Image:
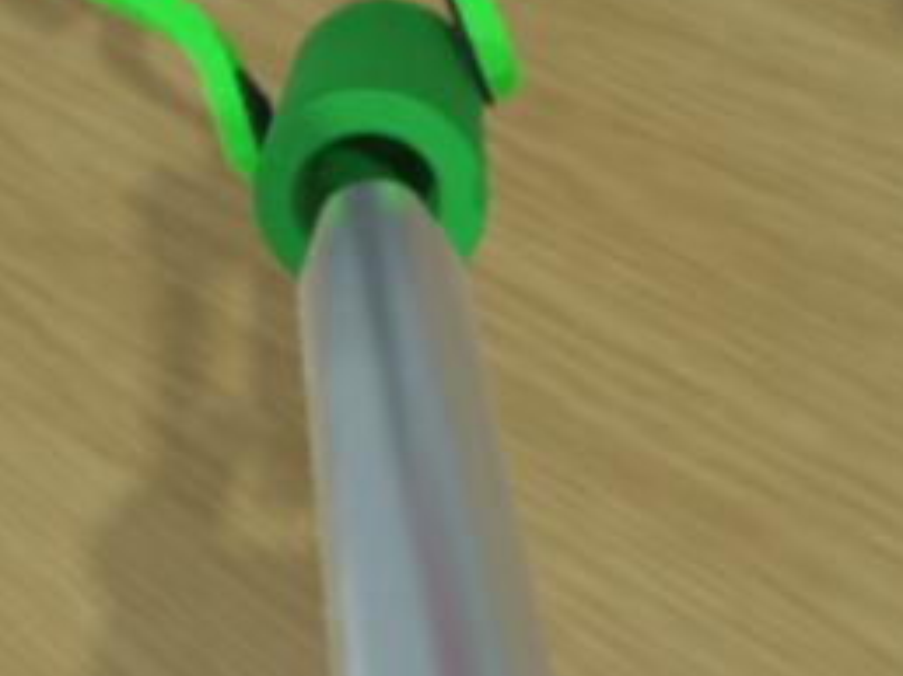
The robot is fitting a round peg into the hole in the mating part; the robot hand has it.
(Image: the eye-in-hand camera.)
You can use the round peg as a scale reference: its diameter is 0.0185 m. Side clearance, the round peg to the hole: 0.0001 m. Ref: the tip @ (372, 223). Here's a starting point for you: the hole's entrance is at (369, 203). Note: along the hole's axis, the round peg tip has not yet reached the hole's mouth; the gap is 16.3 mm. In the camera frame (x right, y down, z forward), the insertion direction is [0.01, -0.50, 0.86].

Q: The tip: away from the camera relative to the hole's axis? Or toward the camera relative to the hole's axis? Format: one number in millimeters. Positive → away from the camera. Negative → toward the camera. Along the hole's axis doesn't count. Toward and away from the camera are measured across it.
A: -5.0
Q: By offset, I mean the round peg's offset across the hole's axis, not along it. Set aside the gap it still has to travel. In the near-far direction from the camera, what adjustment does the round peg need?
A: Move it farther from the camera.
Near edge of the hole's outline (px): (379, 136)
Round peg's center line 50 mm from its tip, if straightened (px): (336, 483)
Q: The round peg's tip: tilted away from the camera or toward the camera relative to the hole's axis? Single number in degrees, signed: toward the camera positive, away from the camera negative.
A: +13.9
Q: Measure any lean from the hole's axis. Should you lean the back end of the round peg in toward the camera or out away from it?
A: toward
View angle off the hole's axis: 24.4°
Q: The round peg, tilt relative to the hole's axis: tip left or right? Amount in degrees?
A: Left, 10.8°
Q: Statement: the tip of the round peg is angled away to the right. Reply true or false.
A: false
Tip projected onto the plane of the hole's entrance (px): (379, 168)
